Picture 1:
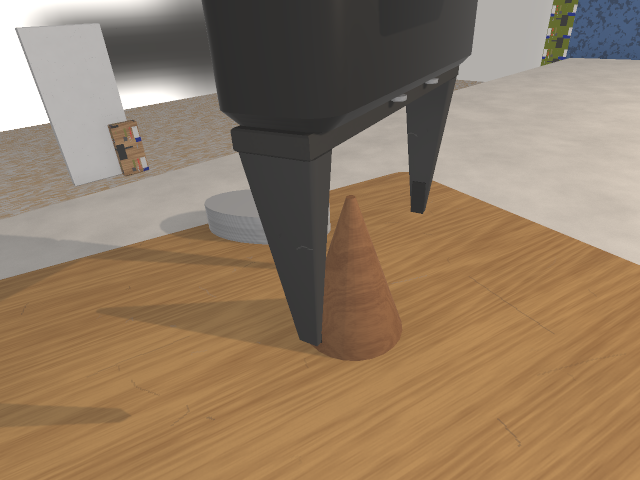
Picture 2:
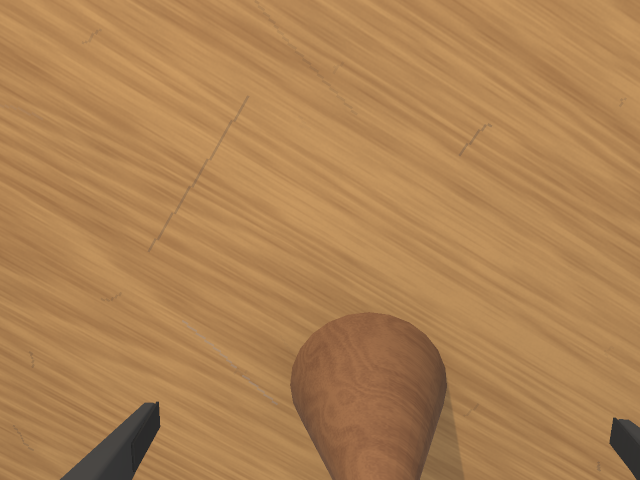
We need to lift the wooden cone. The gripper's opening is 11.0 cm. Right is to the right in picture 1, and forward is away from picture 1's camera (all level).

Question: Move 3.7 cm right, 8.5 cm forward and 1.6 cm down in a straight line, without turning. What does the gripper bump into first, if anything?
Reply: The wooden cone
